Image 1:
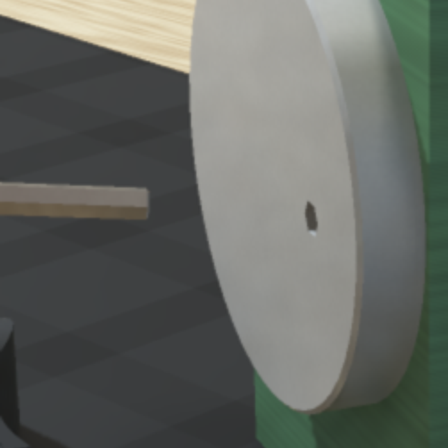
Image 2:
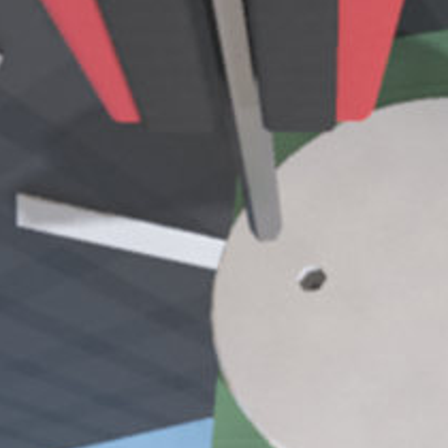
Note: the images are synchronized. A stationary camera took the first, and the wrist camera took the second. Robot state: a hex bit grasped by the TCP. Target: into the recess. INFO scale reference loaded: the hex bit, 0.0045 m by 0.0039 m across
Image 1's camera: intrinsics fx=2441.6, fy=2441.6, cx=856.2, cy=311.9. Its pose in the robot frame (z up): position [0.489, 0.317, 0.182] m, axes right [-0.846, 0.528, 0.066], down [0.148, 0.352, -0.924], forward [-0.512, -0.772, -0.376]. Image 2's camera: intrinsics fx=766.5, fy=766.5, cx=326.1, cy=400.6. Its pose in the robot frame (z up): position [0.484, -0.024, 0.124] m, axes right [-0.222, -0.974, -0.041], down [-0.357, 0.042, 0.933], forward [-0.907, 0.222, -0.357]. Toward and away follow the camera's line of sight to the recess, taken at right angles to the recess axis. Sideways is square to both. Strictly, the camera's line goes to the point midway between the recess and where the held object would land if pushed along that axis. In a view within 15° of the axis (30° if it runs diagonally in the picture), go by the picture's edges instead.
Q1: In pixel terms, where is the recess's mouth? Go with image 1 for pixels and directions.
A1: [311, 218]
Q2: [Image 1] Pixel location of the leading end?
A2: [148, 204]
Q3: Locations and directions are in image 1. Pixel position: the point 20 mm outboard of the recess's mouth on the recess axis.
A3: [170, 237]
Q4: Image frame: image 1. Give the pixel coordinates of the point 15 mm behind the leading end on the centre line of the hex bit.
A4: [30, 199]
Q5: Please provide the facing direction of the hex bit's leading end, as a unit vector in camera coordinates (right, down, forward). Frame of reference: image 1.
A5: [0.93, 0.02, 0.36]
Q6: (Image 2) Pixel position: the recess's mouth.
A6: [312, 278]
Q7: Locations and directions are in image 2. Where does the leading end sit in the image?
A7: [266, 229]
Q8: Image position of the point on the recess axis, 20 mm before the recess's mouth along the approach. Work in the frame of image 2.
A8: [278, 208]
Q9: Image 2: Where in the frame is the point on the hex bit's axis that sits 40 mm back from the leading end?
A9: [229, 5]
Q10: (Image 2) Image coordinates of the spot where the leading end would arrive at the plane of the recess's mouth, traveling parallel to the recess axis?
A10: [307, 308]
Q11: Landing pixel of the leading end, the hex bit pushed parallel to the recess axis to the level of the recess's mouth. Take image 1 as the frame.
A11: [311, 183]
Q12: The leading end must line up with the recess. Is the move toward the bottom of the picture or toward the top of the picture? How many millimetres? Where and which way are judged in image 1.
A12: Down, 4.9 mm
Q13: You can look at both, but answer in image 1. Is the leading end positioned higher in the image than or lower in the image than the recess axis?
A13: Higher
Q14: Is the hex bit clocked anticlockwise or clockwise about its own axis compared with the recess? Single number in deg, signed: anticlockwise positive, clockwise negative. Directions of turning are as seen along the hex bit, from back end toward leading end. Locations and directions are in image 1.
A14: 9
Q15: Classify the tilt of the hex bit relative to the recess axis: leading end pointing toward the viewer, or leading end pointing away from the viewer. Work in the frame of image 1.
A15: Toward
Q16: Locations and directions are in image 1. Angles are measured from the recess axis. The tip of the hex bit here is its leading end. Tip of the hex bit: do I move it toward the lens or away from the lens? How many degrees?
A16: Away from the lens, 10°
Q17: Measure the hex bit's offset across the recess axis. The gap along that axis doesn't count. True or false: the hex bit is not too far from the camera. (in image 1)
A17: True
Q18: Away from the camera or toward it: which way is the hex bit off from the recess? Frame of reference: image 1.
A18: toward
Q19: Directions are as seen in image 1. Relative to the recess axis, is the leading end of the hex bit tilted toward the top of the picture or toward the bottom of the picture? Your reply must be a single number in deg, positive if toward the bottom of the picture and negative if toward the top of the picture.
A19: 10
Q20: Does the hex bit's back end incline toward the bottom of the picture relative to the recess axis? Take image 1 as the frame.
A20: No
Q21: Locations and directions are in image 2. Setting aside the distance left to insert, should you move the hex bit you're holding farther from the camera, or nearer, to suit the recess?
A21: Farther
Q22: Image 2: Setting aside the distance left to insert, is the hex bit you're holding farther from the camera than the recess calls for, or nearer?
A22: Nearer
